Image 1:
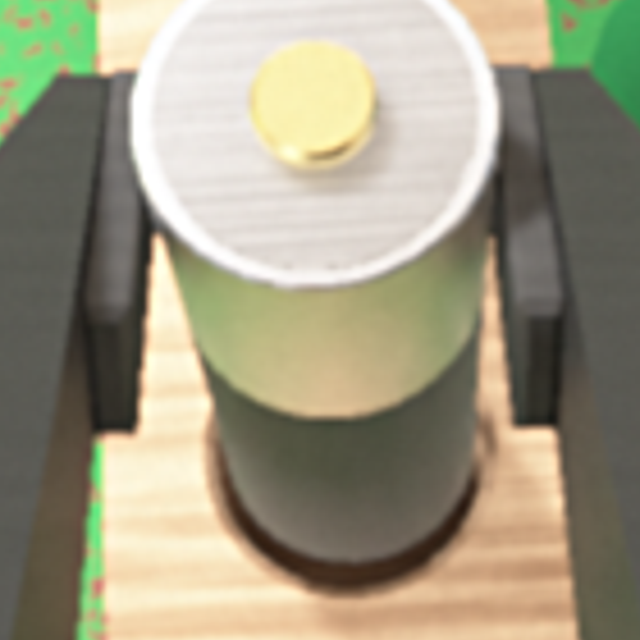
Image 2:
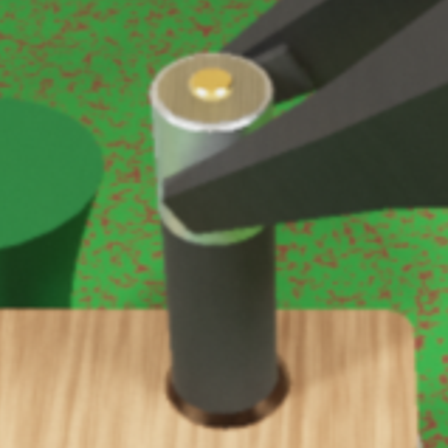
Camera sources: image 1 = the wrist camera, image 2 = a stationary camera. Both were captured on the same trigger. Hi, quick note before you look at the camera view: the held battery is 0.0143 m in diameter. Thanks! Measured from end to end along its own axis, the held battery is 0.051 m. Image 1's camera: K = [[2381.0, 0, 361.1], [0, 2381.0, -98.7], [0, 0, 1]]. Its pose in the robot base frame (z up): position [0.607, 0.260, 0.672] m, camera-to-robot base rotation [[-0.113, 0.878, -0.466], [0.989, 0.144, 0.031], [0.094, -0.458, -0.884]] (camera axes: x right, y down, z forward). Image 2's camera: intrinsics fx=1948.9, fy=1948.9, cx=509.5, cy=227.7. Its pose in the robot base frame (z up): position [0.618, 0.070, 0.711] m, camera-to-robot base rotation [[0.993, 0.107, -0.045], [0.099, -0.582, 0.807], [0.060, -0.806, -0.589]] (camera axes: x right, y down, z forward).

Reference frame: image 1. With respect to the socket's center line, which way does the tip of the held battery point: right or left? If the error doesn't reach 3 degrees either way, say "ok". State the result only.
ok

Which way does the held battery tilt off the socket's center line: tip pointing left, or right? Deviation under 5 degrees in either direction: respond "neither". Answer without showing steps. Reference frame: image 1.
neither
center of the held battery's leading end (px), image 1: [350, 436]
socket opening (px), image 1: [349, 447]
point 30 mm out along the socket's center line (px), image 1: [331, 288]
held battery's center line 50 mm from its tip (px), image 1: [314, 110]
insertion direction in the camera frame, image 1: [0.02, 0.45, 0.89]
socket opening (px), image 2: [227, 382]
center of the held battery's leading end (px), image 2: [225, 375]
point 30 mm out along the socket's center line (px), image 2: [220, 221]
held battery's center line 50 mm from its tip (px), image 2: [212, 88]
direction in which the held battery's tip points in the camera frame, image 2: [-0.07, 0.73, 0.68]
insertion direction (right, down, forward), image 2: [-0.07, 0.73, 0.68]
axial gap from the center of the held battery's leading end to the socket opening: 1.3 mm
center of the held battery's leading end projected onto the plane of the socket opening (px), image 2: [225, 382]
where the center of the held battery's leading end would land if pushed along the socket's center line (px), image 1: [351, 442]

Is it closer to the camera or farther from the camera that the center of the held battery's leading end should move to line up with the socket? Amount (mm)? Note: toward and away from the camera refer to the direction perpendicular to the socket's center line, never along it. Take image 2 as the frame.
closer, 0.1 mm
